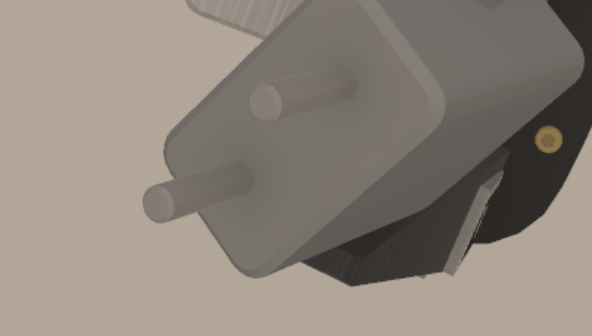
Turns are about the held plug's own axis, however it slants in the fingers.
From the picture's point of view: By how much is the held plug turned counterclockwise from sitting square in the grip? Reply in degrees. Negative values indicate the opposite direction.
-26
